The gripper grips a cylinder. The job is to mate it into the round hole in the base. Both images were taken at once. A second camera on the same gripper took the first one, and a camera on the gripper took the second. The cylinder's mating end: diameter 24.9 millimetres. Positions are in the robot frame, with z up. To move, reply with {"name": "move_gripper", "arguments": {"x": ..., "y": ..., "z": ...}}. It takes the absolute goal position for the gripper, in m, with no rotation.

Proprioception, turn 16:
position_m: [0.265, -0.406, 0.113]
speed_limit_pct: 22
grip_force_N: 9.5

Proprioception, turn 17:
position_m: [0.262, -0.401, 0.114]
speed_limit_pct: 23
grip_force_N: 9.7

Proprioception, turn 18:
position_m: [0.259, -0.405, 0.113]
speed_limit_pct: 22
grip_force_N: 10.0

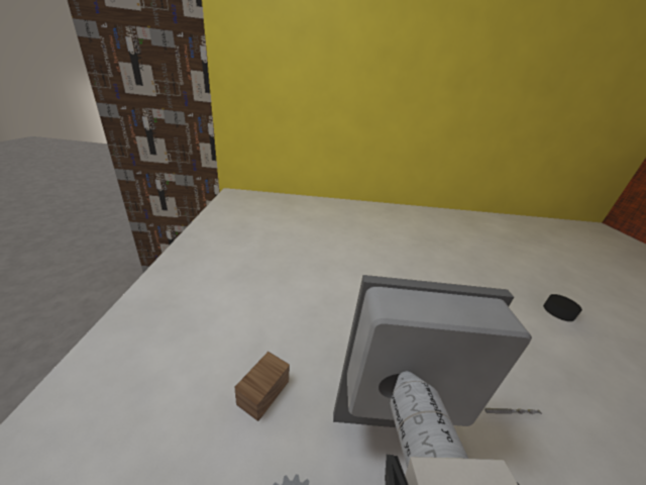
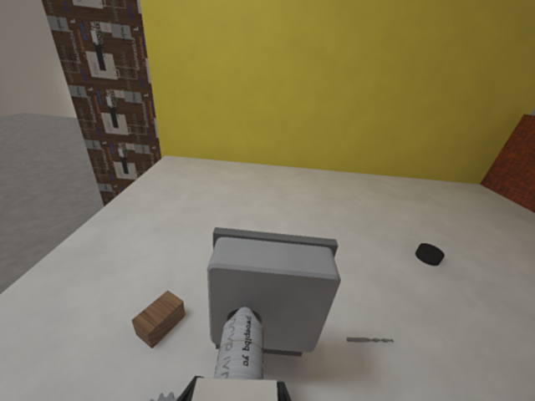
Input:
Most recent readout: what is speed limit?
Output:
22%
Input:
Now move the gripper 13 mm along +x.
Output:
{"name": "move_gripper", "arguments": {"x": 0.272, "y": -0.405, "z": 0.113}}
